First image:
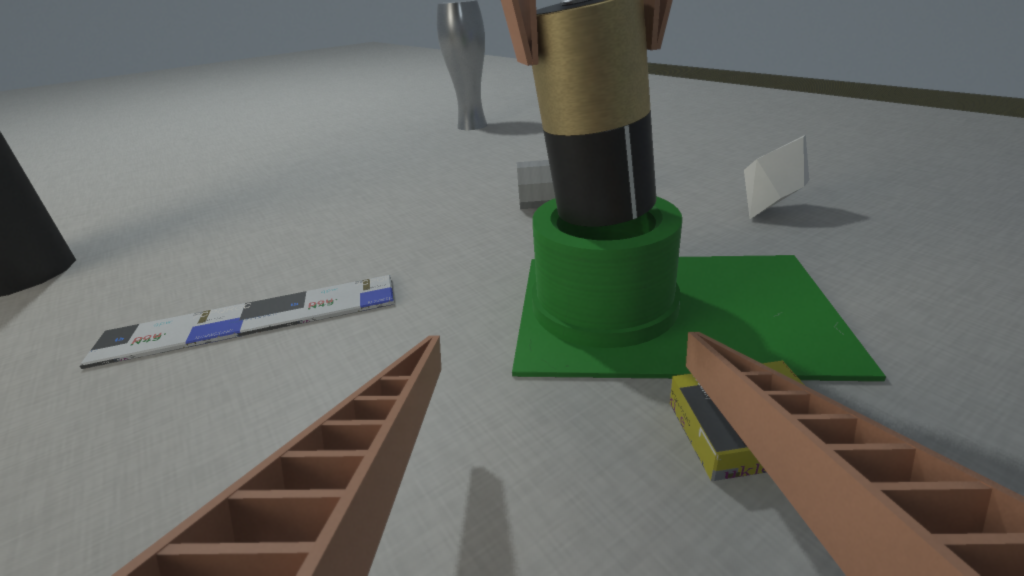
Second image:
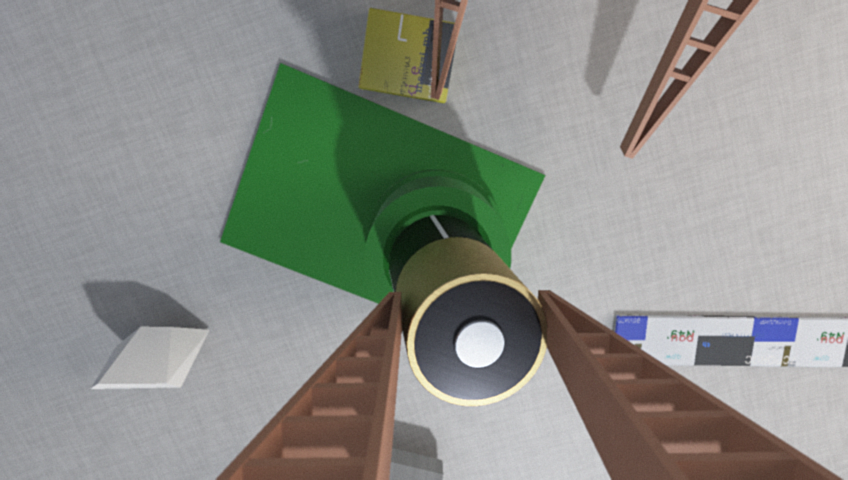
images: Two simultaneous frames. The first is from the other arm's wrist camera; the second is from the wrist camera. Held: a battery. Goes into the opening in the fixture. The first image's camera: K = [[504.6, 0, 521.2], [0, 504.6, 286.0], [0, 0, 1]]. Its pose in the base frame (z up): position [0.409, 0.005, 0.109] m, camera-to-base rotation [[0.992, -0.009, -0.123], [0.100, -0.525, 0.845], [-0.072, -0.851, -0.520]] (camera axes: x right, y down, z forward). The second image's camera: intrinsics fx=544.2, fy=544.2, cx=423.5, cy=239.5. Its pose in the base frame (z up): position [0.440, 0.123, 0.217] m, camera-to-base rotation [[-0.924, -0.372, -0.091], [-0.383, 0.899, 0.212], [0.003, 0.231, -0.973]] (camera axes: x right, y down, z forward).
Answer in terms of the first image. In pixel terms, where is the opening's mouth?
(605, 215)
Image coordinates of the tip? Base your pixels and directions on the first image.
(606, 204)
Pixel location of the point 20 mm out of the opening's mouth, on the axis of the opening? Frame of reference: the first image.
(606, 158)
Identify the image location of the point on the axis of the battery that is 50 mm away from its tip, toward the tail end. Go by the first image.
(586, 44)
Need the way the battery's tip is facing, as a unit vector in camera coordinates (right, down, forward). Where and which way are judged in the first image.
[0.20, 0.83, 0.52]
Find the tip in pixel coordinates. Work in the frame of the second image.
(437, 262)
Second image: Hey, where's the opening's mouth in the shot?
(437, 259)
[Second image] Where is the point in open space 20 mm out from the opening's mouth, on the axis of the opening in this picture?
(439, 277)
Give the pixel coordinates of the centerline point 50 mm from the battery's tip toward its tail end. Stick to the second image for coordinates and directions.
(468, 322)
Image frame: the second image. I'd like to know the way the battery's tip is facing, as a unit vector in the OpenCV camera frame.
[-0.13, -0.26, 0.96]
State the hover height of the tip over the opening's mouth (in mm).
4 mm
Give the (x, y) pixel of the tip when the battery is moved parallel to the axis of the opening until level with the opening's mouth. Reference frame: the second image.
(437, 259)
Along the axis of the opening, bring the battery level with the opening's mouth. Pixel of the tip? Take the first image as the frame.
(606, 215)
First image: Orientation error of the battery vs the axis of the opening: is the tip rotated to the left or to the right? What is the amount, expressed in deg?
Right, 7 deg
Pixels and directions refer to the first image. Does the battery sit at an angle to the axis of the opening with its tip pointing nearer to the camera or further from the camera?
Further
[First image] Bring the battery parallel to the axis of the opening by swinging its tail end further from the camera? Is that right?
Yes
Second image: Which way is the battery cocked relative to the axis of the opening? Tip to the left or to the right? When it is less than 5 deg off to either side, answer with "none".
Left
